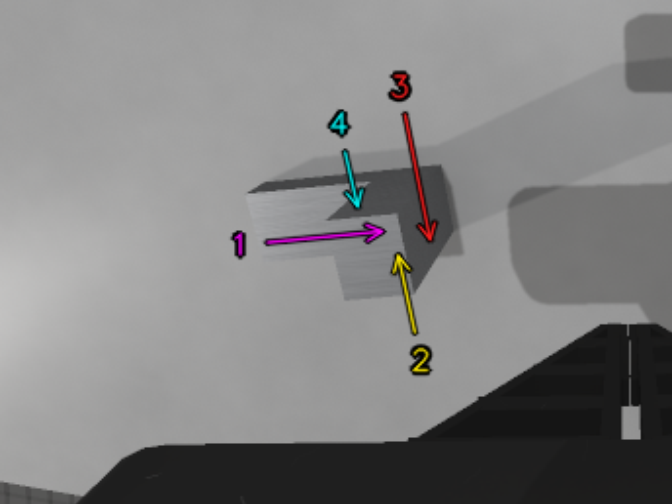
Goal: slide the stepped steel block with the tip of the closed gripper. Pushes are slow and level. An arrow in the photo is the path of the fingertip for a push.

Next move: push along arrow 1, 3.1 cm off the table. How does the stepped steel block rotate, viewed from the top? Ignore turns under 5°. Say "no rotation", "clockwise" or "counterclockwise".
no rotation
